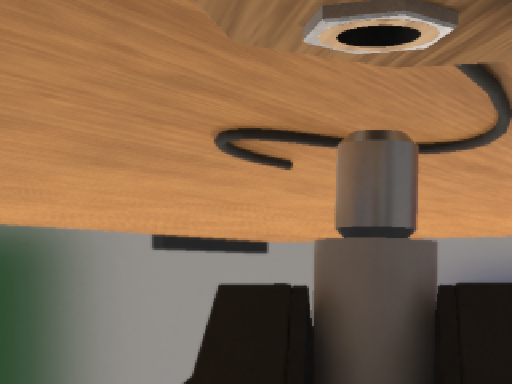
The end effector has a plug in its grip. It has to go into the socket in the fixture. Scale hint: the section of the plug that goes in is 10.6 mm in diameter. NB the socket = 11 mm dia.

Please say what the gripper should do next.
It's lined up and straight, so slide it straight in.
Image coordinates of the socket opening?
x=378, y=36
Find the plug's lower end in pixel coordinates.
x=377, y=134
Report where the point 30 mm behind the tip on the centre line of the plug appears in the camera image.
x=373, y=363
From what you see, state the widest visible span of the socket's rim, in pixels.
85 px
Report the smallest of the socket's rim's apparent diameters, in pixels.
22 px
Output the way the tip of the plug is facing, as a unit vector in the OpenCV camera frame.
[0.02, -1.00, -0.01]
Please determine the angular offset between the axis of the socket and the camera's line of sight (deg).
75°
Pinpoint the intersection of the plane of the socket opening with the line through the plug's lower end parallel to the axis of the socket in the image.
x=377, y=35
